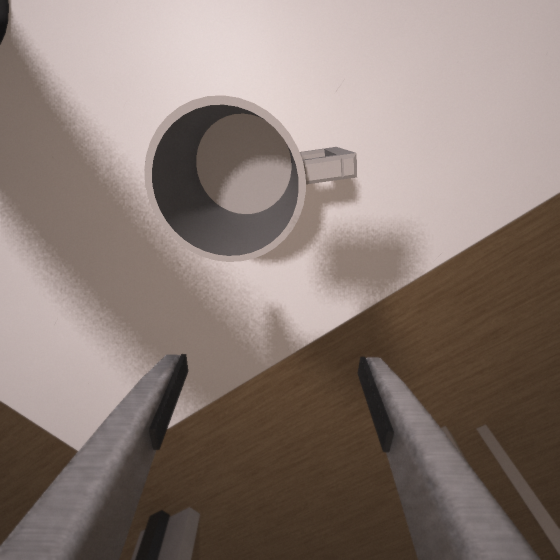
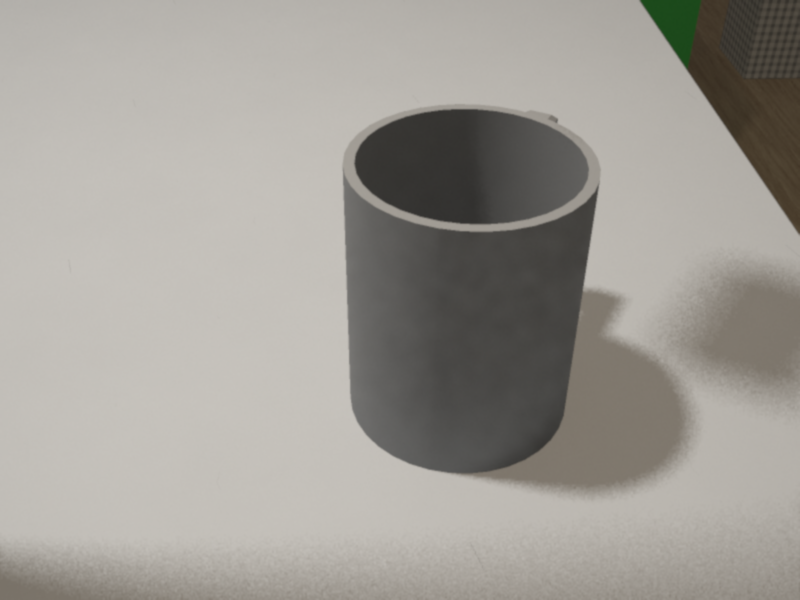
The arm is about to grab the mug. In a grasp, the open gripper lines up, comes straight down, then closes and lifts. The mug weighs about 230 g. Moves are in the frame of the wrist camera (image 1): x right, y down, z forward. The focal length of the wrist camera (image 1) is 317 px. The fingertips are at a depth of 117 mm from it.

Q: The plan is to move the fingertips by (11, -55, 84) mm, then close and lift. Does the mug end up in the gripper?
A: No.

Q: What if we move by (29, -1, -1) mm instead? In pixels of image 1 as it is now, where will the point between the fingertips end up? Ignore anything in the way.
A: (353, 362)

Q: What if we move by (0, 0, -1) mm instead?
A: (273, 363)

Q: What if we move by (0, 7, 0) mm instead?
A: (274, 382)

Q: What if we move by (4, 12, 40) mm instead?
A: (282, 366)
